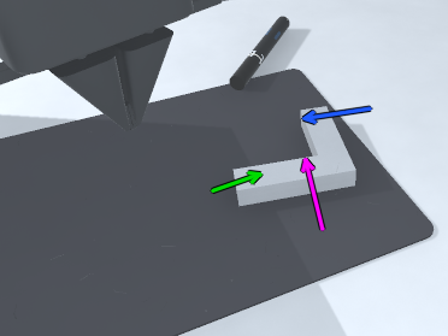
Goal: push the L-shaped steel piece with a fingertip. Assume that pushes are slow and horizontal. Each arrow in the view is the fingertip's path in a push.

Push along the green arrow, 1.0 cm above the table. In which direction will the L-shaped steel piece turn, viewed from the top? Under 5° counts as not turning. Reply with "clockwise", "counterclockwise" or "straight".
straight
